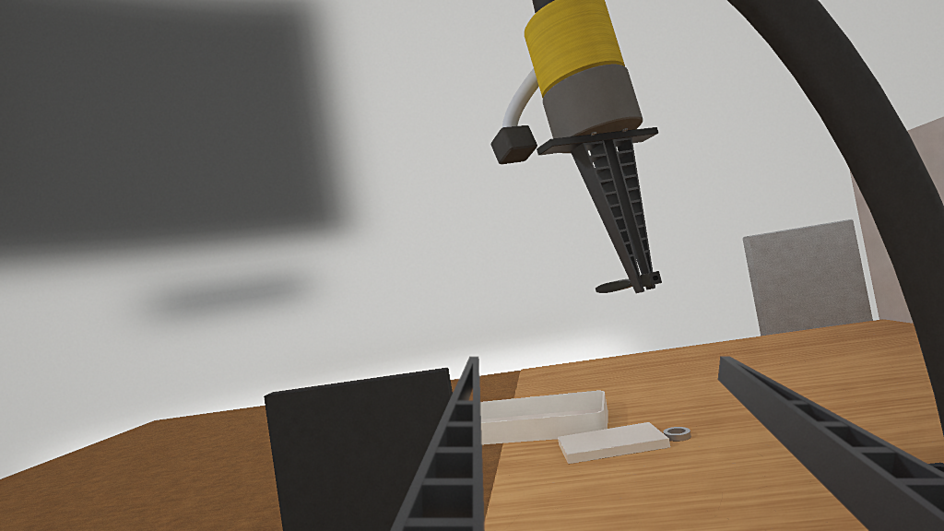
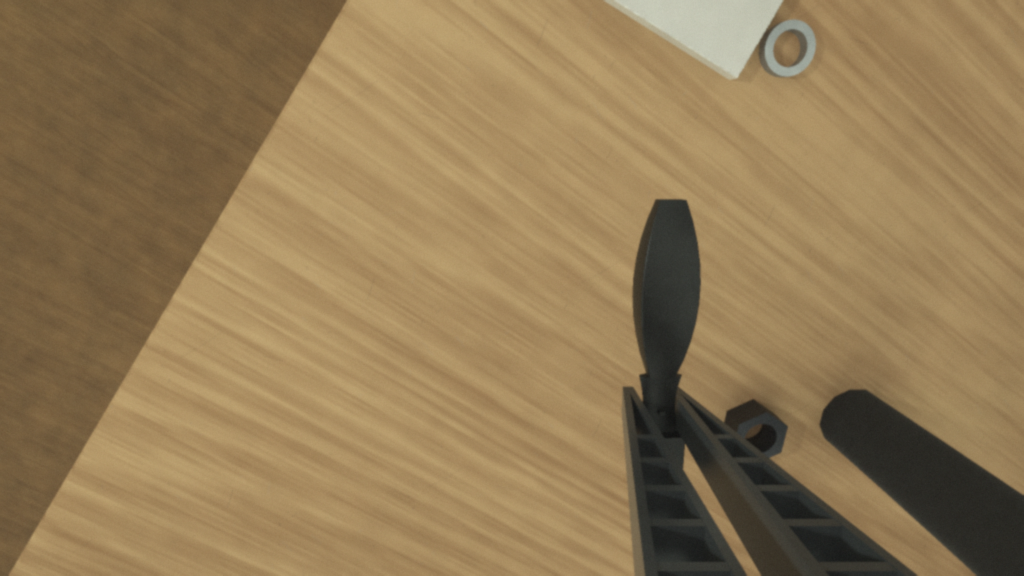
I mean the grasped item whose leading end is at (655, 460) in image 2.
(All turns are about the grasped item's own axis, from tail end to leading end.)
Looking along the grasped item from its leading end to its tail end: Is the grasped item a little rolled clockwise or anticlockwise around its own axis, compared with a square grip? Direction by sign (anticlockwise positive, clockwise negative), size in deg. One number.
-3
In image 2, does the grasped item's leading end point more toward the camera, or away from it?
away
